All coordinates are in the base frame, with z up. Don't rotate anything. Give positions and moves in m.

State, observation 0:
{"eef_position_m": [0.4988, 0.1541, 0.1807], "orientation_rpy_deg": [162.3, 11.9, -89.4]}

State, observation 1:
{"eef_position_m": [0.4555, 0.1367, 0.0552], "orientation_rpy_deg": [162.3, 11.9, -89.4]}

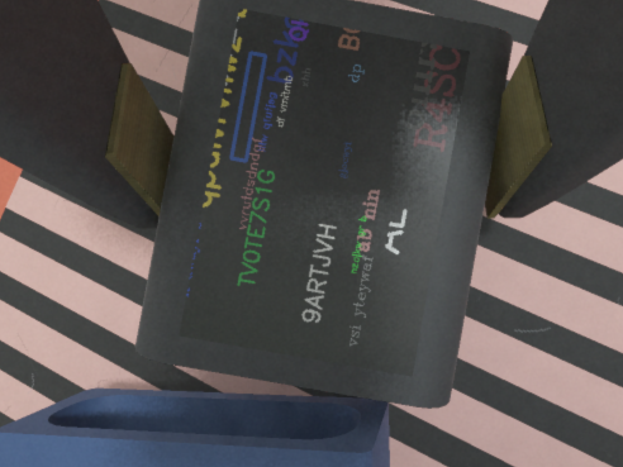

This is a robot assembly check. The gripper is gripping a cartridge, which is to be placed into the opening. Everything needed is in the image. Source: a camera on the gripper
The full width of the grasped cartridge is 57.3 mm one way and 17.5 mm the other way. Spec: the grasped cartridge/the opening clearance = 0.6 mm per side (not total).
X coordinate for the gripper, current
0.4555

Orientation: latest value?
[162.3, 11.9, -89.4]

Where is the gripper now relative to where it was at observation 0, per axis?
[-0.0433, -0.0174, -0.1255]
